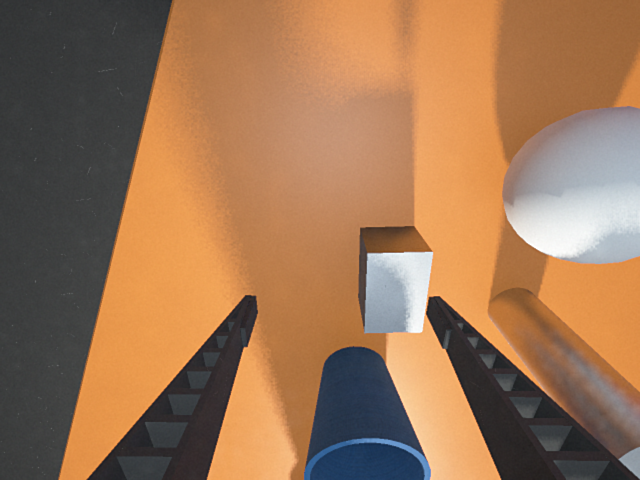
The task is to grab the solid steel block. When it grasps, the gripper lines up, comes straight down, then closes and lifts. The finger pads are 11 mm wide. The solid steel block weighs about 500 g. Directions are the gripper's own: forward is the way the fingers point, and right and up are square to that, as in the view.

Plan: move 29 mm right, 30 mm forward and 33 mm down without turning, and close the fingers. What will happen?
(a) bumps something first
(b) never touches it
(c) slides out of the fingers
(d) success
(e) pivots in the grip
d

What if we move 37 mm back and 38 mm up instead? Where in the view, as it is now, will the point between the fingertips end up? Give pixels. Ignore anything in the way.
(351, 279)

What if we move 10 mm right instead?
(362, 304)

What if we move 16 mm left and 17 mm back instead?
(307, 326)
